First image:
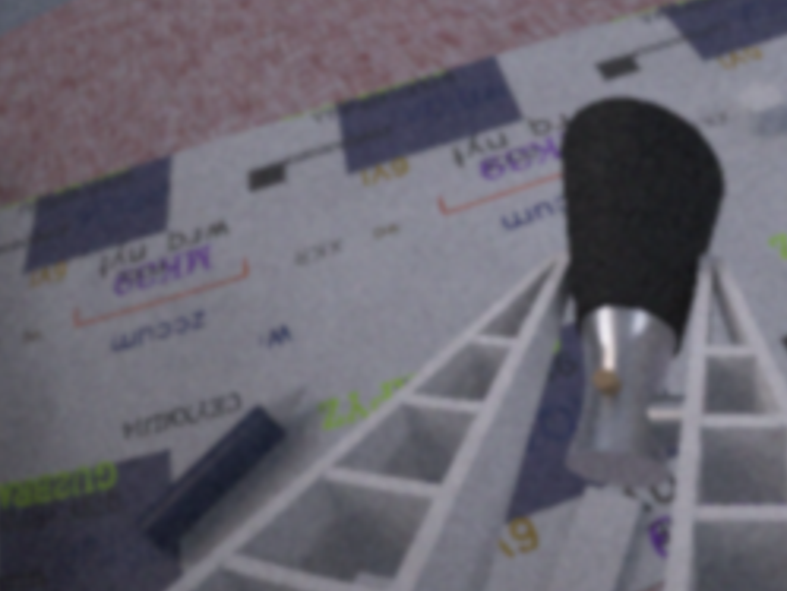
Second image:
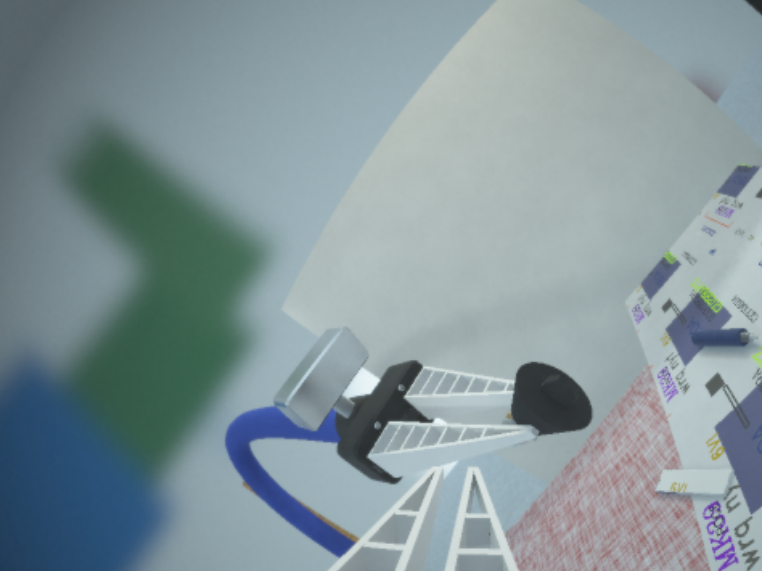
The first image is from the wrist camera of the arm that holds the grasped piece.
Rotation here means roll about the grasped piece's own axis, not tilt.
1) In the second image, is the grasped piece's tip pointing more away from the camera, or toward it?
Toward
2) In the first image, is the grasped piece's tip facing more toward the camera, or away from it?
Away
